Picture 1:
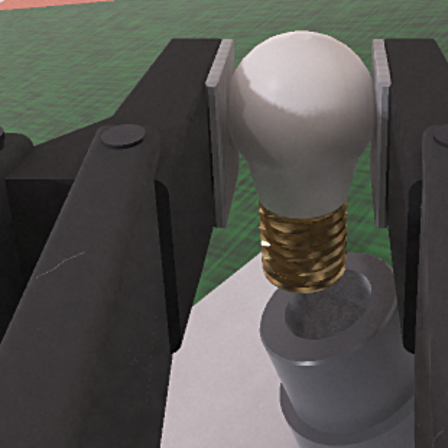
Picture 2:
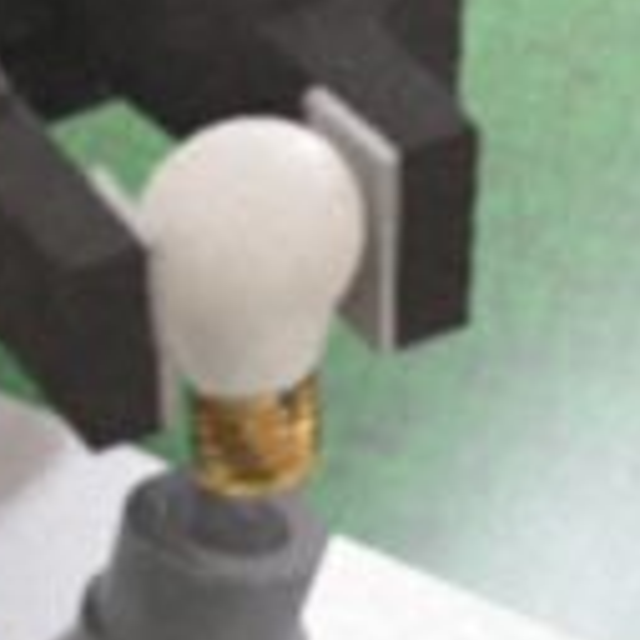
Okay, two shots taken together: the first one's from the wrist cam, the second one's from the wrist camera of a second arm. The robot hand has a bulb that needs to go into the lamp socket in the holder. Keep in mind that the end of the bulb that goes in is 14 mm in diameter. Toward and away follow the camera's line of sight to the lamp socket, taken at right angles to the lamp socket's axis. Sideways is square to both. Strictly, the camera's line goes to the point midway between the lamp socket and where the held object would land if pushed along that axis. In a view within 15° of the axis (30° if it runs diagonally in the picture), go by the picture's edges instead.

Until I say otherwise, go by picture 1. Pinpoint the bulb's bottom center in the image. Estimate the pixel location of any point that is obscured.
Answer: (304, 266)
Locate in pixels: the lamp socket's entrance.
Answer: (327, 302)
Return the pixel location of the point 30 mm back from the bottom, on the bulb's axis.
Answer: (301, 98)
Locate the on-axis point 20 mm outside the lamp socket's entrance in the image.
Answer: (285, 205)
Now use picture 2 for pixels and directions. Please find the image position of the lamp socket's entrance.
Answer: (226, 519)
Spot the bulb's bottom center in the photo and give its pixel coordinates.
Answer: (255, 459)
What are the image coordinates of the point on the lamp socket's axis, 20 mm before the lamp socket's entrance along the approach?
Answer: (276, 367)
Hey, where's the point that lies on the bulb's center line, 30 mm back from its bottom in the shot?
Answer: (243, 227)
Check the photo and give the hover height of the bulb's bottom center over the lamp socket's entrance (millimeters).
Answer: 8.1 mm
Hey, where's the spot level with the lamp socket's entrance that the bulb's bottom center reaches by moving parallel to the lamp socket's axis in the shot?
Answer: (235, 518)
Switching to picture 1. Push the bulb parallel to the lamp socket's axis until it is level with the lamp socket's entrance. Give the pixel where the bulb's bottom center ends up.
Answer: (321, 304)
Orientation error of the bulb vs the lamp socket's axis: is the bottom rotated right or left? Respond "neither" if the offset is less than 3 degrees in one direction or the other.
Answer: Left
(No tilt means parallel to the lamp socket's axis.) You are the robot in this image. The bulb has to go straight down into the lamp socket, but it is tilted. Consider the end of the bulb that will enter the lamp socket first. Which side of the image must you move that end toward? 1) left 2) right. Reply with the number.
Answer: 2
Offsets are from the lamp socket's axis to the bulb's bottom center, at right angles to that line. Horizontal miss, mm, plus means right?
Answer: -1.1 mm
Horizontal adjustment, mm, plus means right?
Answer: 1.1 mm
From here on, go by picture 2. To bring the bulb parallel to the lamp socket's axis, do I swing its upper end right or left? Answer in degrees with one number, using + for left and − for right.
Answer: -16
